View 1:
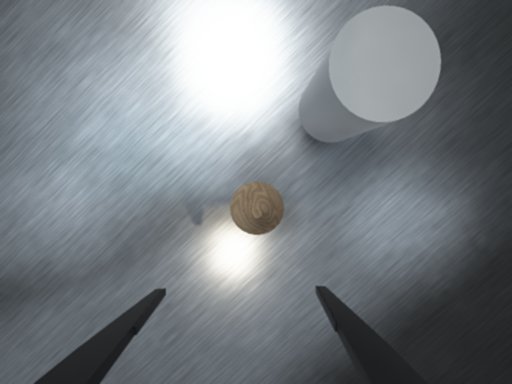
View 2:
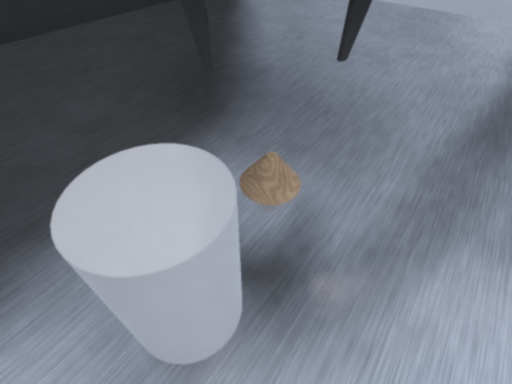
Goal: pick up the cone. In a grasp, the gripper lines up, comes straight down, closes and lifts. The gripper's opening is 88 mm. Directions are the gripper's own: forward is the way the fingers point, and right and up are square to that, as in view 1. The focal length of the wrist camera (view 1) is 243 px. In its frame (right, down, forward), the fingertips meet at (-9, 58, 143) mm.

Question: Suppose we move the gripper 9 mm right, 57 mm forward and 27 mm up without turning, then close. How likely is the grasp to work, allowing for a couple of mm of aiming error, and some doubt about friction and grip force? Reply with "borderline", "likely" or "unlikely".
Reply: unlikely

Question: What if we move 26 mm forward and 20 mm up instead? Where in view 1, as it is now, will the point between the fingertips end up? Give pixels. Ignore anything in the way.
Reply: (242, 243)

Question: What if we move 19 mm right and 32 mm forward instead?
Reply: (269, 268)

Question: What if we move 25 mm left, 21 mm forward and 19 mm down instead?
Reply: (206, 303)
